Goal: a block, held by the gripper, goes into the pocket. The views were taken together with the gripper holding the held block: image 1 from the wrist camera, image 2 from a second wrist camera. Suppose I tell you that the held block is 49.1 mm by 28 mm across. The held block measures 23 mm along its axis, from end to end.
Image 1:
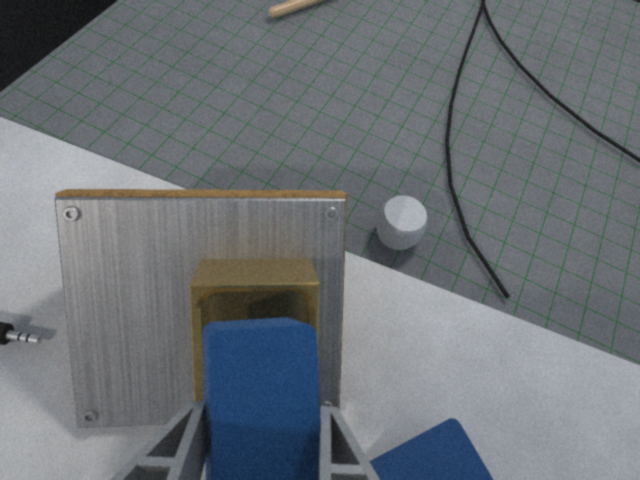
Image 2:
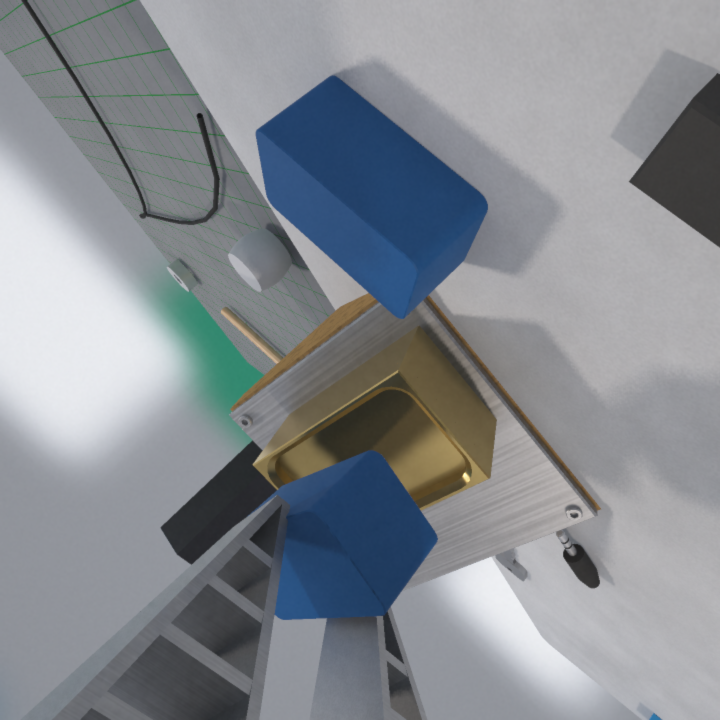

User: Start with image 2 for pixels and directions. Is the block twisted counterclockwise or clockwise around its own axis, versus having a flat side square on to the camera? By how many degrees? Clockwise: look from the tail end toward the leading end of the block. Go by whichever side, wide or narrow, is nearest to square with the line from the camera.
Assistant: 18 deg clockwise
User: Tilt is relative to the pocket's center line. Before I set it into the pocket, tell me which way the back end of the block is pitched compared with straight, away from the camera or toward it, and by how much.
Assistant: Away from the camera by 10°
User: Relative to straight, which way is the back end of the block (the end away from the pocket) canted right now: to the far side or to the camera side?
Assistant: Far side
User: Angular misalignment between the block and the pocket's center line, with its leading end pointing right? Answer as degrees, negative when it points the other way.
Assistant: +17
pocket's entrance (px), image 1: (256, 373)
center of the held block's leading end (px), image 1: (252, 403)
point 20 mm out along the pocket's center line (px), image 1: (255, 407)
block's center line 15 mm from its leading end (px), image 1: (261, 416)
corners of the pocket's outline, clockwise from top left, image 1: (199, 293), (309, 292), (307, 446), (204, 451)
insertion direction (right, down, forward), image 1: [-0.11, -0.23, 0.97]
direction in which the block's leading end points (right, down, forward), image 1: [-0.29, 0.07, 0.96]
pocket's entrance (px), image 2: (363, 471)
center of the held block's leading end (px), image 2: (351, 511)
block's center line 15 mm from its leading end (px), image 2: (315, 549)
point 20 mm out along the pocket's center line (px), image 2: (342, 519)
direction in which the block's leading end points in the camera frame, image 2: [0.57, -0.44, 0.70]
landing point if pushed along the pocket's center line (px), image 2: (367, 473)
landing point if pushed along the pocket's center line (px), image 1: (252, 376)
